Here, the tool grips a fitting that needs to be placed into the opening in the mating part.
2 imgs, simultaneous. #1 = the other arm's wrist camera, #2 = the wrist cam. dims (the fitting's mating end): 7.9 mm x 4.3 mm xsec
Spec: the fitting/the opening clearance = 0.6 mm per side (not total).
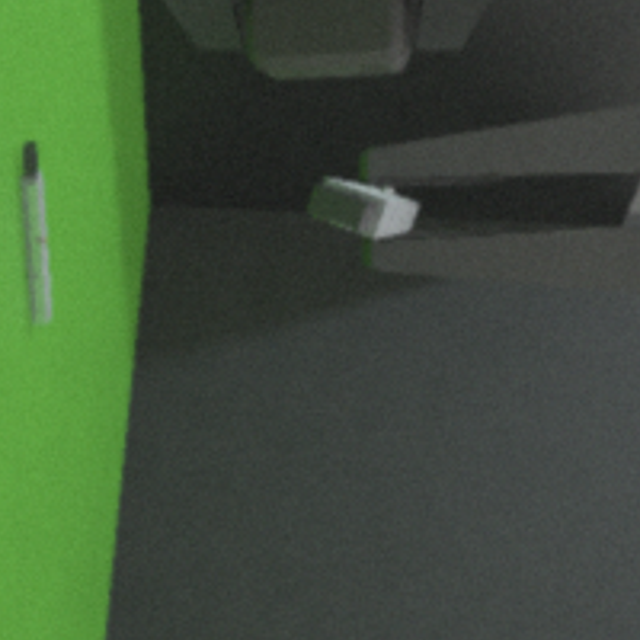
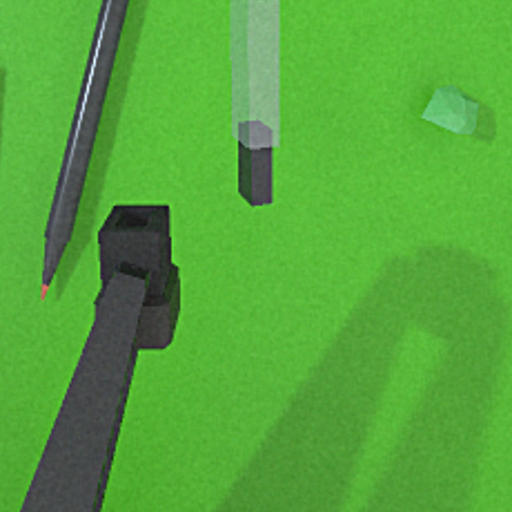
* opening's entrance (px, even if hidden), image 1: (347, 32)
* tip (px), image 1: (337, 207)
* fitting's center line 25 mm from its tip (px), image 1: (360, 208)
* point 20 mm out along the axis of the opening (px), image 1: (362, 53)
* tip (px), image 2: (255, 198)
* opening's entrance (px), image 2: (135, 217)
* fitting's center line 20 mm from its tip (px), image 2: (254, 100)
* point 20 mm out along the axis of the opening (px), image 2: (130, 117)
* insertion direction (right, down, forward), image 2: [0.01, 0.98, 0.21]
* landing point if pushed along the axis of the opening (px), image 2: (255, 211)
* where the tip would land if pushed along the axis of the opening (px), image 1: (335, 207)

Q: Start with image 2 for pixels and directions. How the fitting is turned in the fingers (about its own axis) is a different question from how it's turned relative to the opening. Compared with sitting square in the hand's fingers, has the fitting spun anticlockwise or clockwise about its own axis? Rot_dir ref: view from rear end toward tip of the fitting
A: anticlockwise

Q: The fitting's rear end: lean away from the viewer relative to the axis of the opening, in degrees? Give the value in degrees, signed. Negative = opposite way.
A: -1

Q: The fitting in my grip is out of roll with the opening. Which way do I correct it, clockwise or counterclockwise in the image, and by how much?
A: Clockwise, by 22°.

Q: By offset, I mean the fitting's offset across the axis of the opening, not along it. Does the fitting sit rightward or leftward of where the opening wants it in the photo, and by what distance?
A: Rightward, 23.7 mm

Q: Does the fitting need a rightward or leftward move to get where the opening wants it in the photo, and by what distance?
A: Leftward, 23.7 mm

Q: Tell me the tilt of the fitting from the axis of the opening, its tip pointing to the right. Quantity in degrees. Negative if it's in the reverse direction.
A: 0

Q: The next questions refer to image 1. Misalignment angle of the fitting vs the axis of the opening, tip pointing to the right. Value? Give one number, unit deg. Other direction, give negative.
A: -1

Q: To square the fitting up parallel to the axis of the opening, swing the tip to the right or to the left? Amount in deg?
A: 1° right
